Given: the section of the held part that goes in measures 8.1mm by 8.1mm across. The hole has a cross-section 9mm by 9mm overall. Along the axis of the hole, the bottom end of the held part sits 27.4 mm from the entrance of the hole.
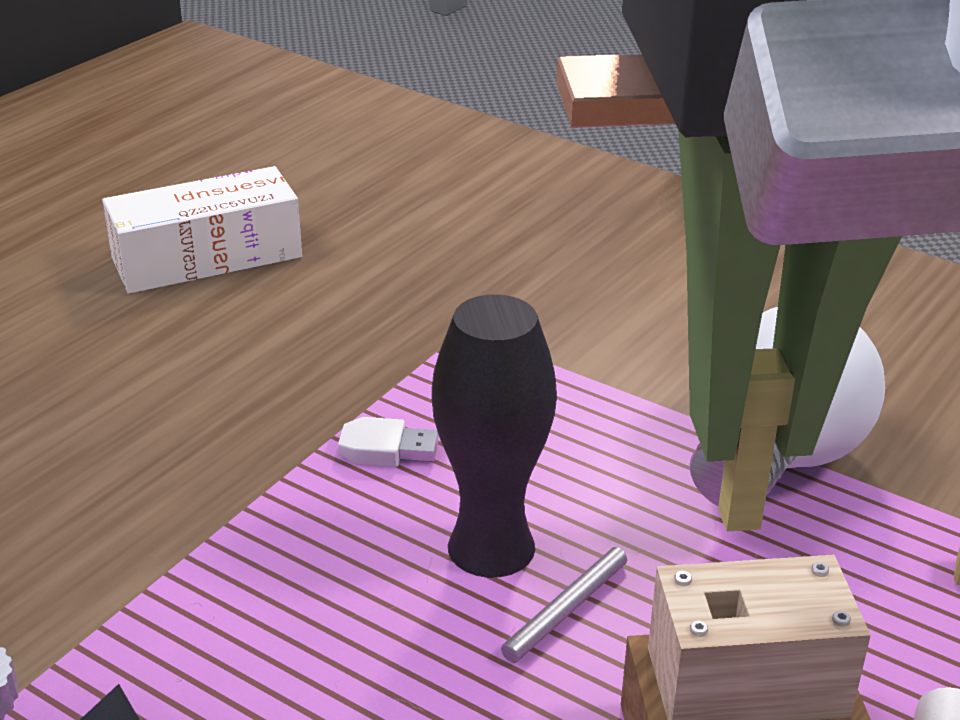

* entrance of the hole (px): (726, 603)
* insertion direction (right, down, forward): [-0.01, 0.82, 0.57]
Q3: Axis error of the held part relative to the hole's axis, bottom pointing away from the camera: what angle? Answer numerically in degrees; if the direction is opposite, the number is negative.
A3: 0
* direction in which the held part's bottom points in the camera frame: [-0.01, 0.82, 0.57]
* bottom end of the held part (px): (739, 519)
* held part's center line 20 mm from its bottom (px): (749, 451)
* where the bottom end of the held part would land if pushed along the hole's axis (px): (726, 603)
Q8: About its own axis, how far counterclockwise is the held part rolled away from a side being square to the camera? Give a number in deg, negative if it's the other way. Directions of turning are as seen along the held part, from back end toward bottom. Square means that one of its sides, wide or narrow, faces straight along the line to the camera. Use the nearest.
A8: +20
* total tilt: 0°
